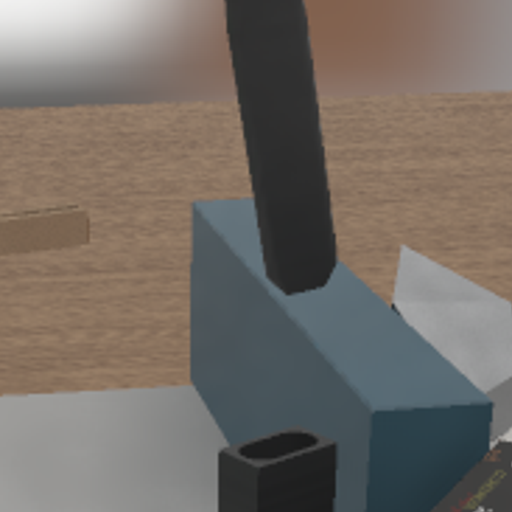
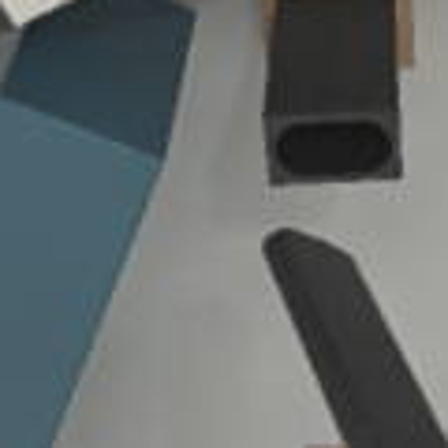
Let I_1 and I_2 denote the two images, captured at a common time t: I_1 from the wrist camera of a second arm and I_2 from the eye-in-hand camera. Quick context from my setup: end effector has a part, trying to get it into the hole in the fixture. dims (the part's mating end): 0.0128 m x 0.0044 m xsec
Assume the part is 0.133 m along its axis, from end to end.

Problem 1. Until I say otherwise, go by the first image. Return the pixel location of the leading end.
(304, 288)
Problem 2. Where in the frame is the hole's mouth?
(278, 445)
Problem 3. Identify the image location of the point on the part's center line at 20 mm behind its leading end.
(289, 180)
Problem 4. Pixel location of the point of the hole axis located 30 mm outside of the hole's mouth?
(283, 285)
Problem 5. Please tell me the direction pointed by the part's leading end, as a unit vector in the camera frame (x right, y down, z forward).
[0.19, 0.80, 0.57]
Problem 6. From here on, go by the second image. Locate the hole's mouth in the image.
(333, 148)
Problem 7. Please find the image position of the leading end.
(302, 242)
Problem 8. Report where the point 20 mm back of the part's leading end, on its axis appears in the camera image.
(338, 320)
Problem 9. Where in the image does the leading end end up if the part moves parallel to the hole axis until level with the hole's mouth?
(309, 137)
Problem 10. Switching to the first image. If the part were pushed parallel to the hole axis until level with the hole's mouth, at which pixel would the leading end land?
(298, 444)
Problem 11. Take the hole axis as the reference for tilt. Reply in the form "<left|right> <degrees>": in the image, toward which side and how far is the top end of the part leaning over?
left 9
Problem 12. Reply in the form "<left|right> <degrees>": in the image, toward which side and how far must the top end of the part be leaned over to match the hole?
right 9
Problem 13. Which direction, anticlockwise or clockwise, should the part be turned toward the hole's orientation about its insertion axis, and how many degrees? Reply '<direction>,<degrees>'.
anticlockwise,31
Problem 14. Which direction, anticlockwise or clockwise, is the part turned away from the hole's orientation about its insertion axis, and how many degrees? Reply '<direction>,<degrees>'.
clockwise,31
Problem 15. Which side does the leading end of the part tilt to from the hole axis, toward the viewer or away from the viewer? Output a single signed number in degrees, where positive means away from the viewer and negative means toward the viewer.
11
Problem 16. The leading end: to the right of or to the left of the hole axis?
Right
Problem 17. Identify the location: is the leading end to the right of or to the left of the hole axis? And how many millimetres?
Right, 3.7 mm
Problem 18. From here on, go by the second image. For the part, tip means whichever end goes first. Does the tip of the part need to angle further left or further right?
Further right
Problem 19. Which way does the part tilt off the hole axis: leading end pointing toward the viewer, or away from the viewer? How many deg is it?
Away, 3°
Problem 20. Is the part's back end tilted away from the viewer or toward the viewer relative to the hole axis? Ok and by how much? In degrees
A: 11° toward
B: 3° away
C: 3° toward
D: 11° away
C
